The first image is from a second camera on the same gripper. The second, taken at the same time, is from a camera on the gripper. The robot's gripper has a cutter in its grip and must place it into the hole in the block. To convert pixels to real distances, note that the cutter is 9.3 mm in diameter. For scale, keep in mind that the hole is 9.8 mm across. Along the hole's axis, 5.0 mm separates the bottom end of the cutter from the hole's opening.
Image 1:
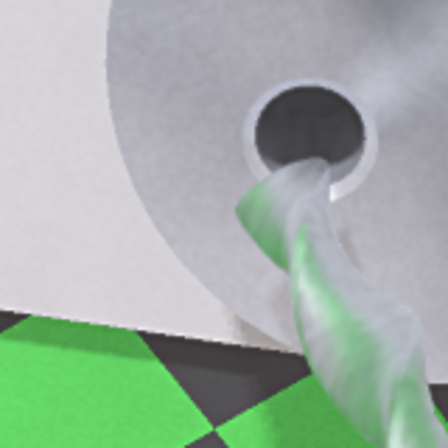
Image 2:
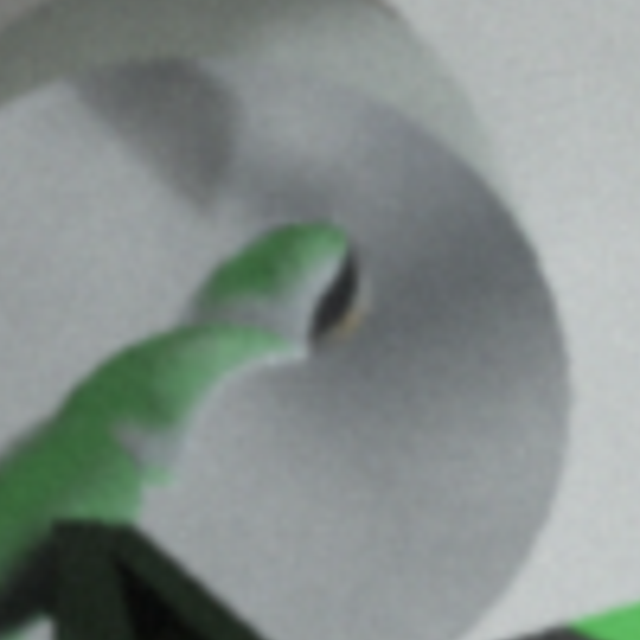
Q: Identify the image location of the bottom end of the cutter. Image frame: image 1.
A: [282, 189]
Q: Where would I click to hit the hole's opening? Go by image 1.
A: [310, 141]
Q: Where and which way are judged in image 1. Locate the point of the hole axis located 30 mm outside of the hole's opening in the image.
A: [303, 290]
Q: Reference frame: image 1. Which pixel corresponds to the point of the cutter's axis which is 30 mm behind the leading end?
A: [398, 404]
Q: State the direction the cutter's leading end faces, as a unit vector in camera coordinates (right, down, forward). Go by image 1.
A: [-0.42, -0.59, 0.69]
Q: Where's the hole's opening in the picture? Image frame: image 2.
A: [295, 287]
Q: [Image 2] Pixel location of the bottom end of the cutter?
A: [307, 268]
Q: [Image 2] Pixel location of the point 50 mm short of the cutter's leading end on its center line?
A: [19, 533]
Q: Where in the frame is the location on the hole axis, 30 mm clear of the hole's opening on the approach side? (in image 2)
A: [307, 439]
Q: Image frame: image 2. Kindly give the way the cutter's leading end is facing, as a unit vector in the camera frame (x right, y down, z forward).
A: [0.48, -0.36, 0.80]
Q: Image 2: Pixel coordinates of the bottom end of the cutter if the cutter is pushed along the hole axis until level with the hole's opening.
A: [305, 247]
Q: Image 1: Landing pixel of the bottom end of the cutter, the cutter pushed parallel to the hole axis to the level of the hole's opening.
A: [284, 168]
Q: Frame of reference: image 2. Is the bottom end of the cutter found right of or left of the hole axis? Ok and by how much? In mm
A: right, 1.0 mm
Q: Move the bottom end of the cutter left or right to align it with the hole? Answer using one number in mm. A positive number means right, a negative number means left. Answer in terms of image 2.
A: -1.0
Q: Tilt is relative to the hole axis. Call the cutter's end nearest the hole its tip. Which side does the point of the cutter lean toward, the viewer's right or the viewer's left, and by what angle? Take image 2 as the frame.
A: The viewer's right, 20.9°
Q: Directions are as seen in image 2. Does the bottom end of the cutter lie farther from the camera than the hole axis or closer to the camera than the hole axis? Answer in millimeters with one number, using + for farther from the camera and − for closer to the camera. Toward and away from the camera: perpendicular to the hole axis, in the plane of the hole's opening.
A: -3.3
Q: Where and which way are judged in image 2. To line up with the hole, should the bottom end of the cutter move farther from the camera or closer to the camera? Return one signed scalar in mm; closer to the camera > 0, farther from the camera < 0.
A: -3.3
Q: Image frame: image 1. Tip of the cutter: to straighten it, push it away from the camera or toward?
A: Away
